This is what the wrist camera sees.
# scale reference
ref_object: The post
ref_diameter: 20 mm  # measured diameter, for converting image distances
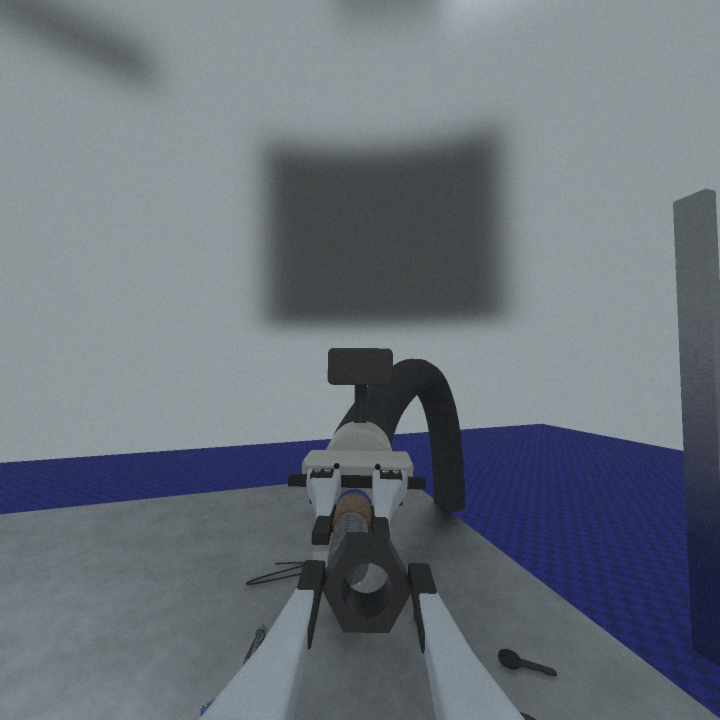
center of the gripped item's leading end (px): (366, 568)
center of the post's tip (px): (347, 565)
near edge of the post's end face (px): (348, 545)
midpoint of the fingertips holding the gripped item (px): (366, 569)
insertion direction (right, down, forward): [0.03, 0.04, 1.00]
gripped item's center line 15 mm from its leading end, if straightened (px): (365, 590)
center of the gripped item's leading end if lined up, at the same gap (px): (347, 567)
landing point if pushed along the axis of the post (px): (366, 566)
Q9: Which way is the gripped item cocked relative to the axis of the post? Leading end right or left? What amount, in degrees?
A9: left, 1.2°
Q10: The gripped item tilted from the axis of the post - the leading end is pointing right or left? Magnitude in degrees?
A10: left, 1.2°
